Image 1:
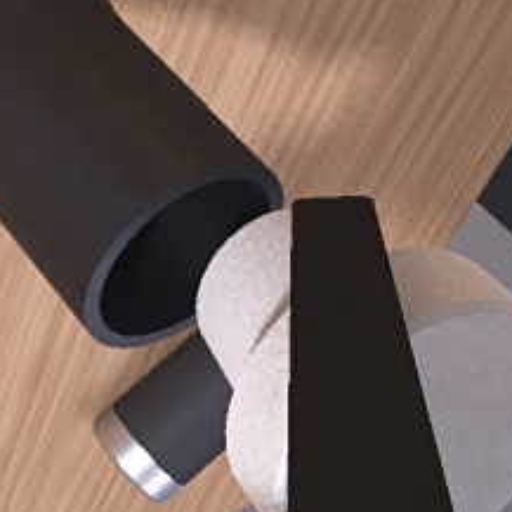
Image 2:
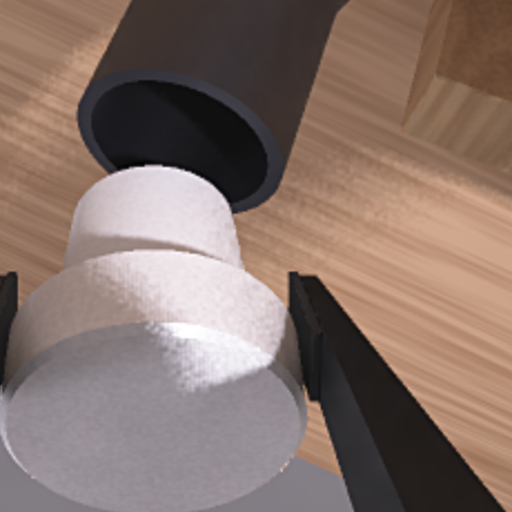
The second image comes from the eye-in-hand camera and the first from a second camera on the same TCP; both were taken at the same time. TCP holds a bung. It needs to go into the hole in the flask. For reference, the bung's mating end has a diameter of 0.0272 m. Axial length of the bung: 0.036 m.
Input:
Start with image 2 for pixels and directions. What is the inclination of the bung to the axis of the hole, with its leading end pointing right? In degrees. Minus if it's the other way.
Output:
-15
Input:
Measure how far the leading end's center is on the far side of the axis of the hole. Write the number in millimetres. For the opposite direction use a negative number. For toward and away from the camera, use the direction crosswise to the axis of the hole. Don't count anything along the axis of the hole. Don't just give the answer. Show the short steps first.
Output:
Image 2: leading end at (152, 227), hole at (177, 146)
Image 1: leading end at (279, 288), hole at (188, 260)
Let g be the gap along the axis, d the offset away from image 2's camera, and s the offset to the right in image 2
s ≈ 1.2 mm
In image 2 it looks 12.6 mm out along the axis: 0.8 g + 0.6 d = 12.6
In image 1 it looks 6.6 mm across the axis (right is positive): 0.73 d + 0.69 s = 6.6
Solving: g = 9.8 mm, d = 7.9 mm
Answer: 7.9
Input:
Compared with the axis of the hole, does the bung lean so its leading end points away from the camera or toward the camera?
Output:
away
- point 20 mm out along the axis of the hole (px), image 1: (280, 364)
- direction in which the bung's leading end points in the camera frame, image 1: [-0.46, -0.50, 0.73]
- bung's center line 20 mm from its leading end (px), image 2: (152, 329)
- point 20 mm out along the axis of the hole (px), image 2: (132, 253)
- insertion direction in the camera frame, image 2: [0.32, -0.73, 0.60]
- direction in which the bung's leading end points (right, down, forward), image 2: [0.00, -0.62, 0.79]
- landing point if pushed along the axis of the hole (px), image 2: (173, 177)
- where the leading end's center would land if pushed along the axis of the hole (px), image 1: (235, 240)
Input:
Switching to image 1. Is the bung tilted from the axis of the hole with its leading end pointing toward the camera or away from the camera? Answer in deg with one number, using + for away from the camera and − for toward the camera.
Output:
22
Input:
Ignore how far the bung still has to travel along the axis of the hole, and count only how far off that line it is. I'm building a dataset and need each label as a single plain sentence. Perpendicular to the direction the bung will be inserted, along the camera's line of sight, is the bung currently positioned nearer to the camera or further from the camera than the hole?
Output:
It is positioned further from the camera.
